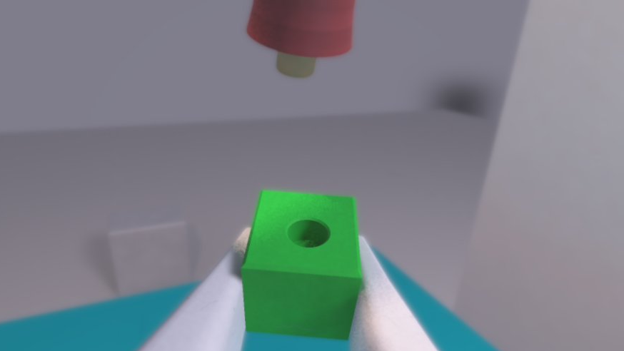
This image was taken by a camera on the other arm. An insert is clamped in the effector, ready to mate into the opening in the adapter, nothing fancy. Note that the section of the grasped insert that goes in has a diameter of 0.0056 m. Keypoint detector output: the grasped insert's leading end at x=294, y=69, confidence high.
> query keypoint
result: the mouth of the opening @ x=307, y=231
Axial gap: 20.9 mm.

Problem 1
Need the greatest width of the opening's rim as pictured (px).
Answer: 41 px

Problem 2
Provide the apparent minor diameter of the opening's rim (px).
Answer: 27 px

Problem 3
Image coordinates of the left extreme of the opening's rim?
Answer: x=287, y=230

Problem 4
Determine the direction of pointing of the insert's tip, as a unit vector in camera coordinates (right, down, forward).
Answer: [-0.14, 0.73, 0.67]

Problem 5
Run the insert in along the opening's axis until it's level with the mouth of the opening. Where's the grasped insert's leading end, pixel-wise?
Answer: x=290, y=187

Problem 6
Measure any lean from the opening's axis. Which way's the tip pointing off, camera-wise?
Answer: Away from the camera.

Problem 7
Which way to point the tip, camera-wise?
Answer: Toward the camera.

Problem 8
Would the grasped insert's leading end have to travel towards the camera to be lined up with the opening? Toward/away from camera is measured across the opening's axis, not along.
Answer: yes

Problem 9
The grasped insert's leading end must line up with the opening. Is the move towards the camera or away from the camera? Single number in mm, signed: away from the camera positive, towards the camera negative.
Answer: -11.4

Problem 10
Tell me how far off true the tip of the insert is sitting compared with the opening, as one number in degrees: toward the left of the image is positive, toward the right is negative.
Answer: 6°

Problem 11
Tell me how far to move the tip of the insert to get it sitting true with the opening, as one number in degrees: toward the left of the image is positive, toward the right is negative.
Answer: -6°
